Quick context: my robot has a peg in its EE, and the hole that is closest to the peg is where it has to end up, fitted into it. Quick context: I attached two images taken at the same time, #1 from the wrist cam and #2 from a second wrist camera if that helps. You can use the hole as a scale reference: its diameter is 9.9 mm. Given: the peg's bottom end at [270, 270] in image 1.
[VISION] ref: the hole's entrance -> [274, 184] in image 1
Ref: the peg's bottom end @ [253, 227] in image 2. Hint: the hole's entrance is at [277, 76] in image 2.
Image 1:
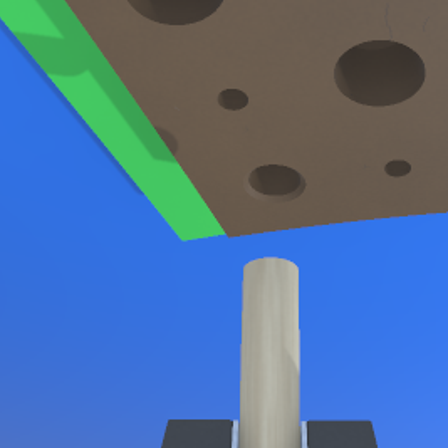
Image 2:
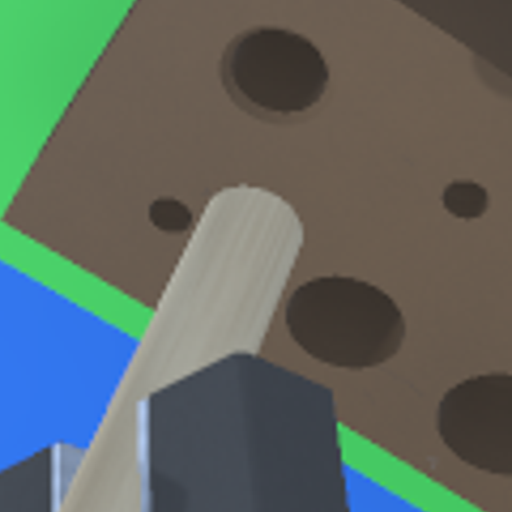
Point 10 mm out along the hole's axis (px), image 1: [272, 227]
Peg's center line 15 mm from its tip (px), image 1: [270, 356]
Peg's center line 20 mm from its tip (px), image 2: [186, 375]
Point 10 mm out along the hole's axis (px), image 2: [254, 131]
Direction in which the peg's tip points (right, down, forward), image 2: [0.30, -0.73, 0.61]
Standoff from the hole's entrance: 21 mm
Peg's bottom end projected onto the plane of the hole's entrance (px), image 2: [300, 101]
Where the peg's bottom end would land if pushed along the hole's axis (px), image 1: [274, 172]
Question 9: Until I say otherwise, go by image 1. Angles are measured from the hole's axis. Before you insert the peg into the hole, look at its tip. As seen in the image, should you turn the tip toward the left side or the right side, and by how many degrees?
The right side, 1.5 degrees
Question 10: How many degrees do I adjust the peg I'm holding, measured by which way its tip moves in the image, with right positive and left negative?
1.5°
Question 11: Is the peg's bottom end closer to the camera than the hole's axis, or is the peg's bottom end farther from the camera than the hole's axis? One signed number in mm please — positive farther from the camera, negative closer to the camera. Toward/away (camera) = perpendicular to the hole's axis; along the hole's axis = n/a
-4
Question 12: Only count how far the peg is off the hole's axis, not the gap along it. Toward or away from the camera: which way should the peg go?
Away from the camera
